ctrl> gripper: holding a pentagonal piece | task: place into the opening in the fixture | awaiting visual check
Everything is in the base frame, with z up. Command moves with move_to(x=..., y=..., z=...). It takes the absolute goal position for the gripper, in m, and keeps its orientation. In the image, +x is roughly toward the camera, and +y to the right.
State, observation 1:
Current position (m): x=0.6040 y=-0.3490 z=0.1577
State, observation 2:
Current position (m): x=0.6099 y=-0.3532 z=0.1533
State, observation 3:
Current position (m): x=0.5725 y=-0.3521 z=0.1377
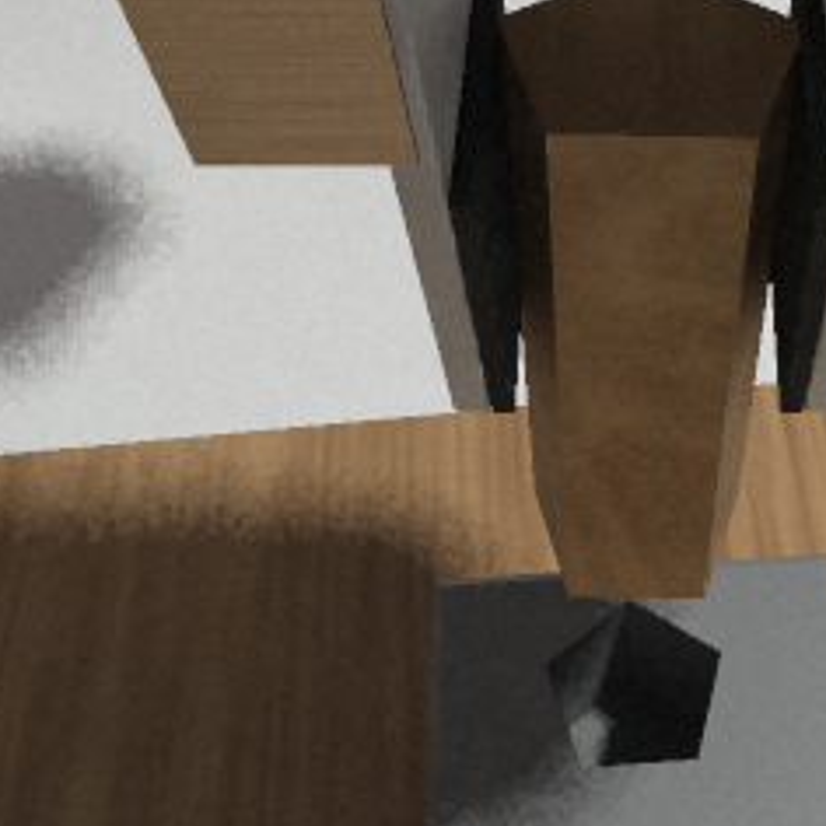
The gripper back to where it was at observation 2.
move_to(x=0.6099, y=-0.3532, z=0.1533)

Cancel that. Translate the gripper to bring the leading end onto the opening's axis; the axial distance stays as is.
move_to(x=0.5790, y=-0.3526, z=0.1377)
